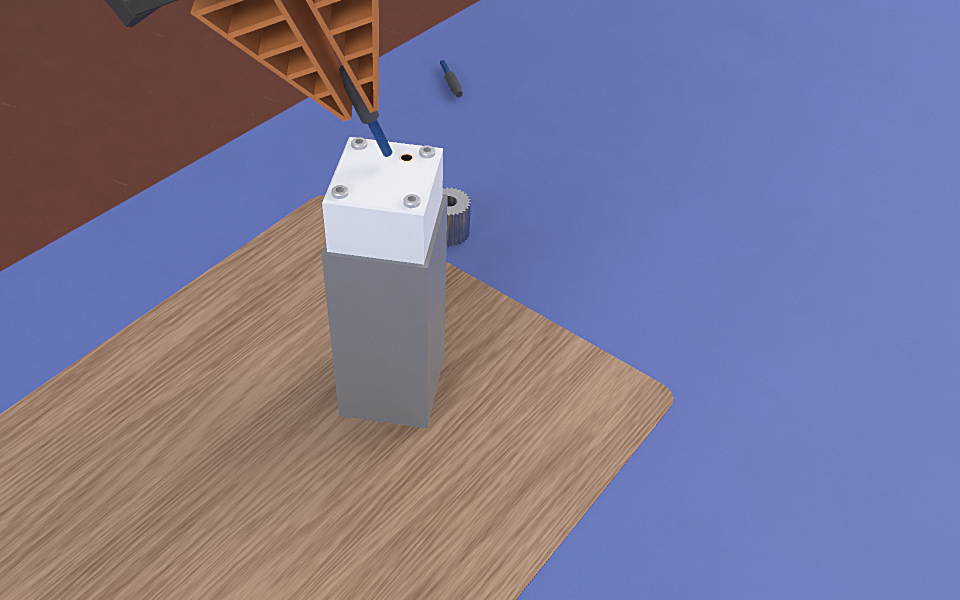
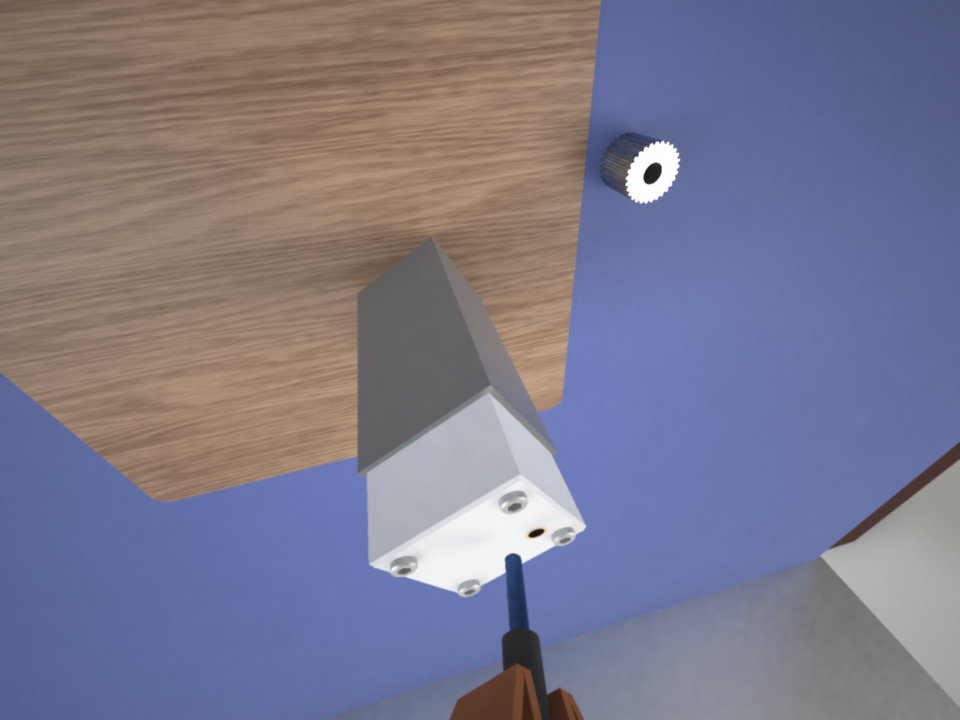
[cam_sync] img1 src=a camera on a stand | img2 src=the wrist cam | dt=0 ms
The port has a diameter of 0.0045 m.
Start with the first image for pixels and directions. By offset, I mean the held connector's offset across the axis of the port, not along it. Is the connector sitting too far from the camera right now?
No
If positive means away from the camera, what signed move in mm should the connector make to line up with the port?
+4.2 mm
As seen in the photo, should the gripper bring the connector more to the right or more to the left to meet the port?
It should bring it more to the right.
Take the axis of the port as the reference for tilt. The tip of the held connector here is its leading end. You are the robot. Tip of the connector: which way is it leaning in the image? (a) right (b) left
a
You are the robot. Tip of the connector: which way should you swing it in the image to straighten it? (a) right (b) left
b
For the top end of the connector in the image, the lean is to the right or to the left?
left
